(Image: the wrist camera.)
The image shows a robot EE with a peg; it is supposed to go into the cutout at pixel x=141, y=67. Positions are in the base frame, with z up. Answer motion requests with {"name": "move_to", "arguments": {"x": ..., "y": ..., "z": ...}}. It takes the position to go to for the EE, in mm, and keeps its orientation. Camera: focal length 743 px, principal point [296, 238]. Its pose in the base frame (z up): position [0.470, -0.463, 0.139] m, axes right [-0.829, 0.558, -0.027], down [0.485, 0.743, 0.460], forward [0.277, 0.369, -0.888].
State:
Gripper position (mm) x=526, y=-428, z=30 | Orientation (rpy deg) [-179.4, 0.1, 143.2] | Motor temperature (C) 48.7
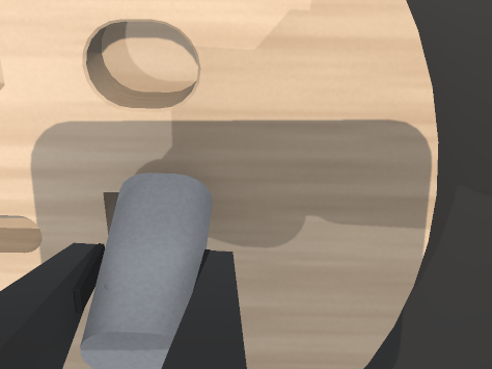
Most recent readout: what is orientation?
[-179.4, 0.1, 143.2]
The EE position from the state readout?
x=526, y=-428, z=30
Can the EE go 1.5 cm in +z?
{"name": "move_to", "arguments": {"x": 526, "y": -428, "z": 45}}
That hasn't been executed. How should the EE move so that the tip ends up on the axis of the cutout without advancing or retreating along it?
{"name": "move_to", "arguments": {"x": 515, "y": -449, "z": 30}}
